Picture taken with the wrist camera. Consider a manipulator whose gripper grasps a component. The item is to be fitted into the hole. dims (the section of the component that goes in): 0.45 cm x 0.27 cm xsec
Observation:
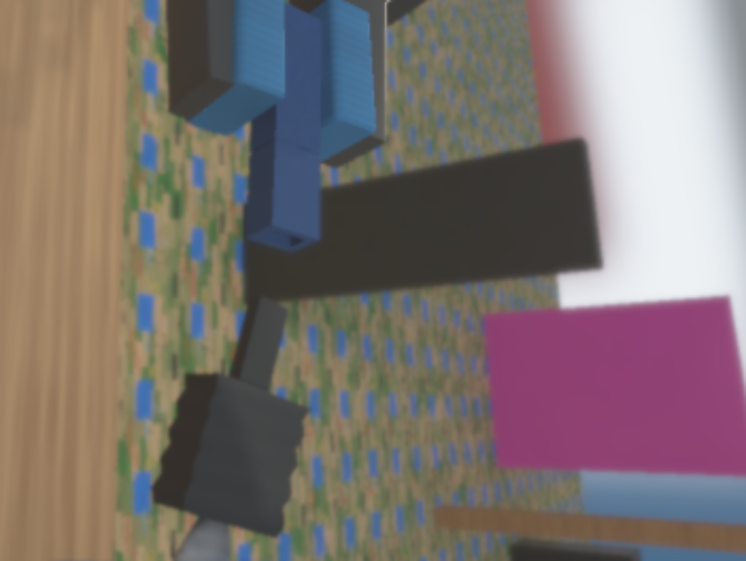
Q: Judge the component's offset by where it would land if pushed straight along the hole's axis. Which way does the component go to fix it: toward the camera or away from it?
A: Away from the camera, 1 mm.

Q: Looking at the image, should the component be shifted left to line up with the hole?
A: No

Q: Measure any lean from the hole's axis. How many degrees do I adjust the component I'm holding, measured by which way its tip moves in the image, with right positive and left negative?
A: -11.7°

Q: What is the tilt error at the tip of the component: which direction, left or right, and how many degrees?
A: Right, 11.7°

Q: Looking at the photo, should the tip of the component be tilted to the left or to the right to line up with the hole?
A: To the left.
